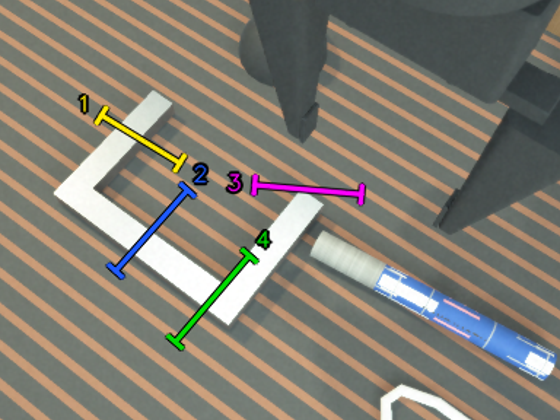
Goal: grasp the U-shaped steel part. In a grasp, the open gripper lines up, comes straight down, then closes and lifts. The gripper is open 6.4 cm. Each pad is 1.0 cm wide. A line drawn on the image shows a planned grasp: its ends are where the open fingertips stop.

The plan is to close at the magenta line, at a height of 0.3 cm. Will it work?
No.
